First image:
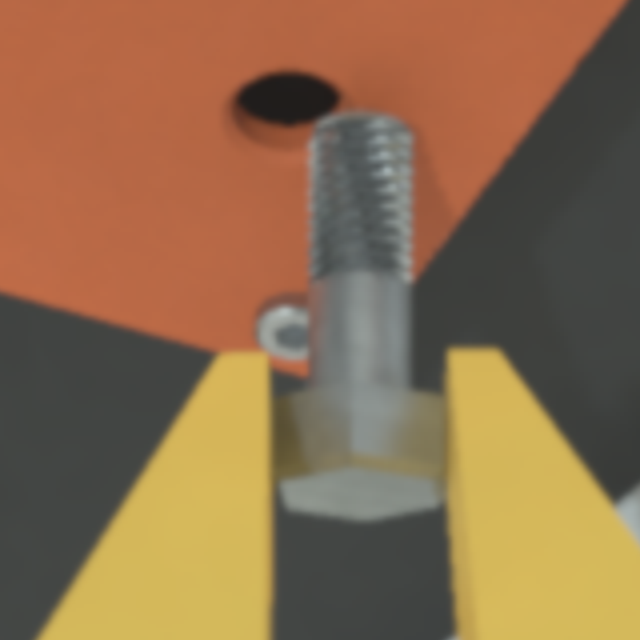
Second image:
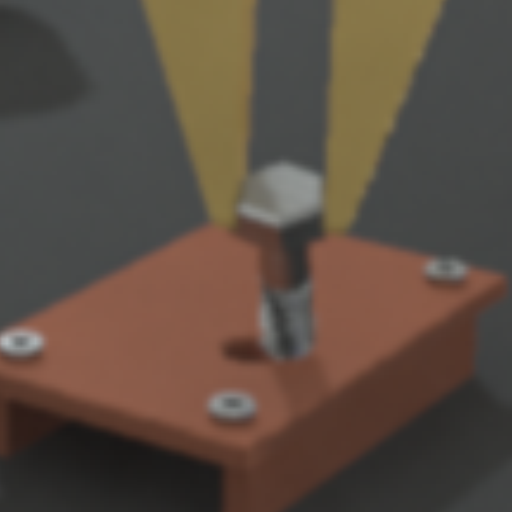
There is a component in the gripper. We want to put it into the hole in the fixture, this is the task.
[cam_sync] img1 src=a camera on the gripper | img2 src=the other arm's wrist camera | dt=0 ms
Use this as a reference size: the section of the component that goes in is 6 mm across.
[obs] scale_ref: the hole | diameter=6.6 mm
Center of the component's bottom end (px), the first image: [361, 131]
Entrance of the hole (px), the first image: [288, 118]
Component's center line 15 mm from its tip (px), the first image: [359, 376]
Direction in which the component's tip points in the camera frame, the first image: [0.00, -0.93, 0.38]
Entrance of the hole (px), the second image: [252, 349]
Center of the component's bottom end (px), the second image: [289, 343]
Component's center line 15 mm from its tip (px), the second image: [283, 239]
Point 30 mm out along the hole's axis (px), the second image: [257, 95]
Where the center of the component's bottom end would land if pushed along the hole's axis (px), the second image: [288, 352]
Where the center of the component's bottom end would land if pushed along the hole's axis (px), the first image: [360, 119]
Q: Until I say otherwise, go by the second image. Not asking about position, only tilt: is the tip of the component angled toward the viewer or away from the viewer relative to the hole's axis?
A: Away
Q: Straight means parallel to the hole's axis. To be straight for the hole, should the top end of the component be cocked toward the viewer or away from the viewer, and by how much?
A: Away from the viewer, 17.7°
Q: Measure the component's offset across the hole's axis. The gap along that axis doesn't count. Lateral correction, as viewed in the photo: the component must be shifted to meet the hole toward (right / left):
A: Left
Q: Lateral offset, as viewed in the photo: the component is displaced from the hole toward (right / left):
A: Right
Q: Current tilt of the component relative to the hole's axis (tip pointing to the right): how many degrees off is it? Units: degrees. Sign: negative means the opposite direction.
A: 3.5
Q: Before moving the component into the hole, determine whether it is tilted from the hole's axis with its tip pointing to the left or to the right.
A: Right
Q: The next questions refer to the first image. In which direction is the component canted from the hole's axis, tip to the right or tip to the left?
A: Right
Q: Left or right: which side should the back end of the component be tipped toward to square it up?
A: Right
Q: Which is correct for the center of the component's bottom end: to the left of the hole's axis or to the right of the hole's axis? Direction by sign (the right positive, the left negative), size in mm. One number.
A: 4.1
